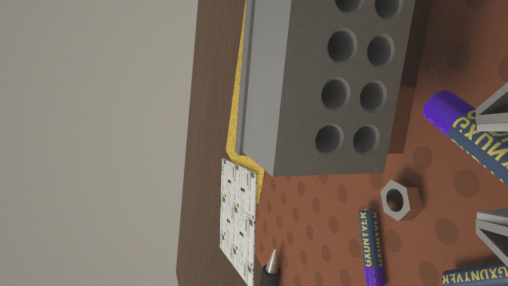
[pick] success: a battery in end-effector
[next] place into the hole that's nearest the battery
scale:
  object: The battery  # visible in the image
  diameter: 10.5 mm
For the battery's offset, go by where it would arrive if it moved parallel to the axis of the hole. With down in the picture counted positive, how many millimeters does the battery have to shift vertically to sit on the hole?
1.0 mm
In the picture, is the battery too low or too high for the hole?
It's too high in the picture.
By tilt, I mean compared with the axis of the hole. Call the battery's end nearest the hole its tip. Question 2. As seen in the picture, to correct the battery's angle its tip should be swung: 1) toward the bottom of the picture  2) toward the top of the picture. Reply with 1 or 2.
1
